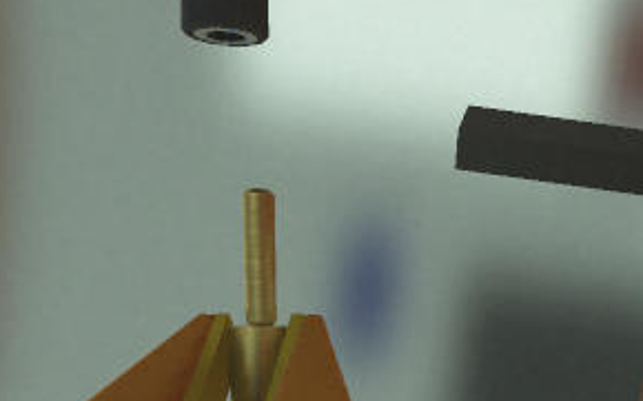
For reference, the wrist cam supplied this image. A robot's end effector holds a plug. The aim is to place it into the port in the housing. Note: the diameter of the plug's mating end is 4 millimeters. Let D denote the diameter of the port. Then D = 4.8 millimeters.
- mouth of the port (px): [225, 36]
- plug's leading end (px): [258, 189]
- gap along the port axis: 18 mm
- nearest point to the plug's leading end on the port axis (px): [229, 185]
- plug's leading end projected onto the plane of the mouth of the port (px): [255, 45]
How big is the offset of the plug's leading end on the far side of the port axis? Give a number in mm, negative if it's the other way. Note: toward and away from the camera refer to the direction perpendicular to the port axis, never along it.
+3
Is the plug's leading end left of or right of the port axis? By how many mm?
right, 4 mm
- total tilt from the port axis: 0°
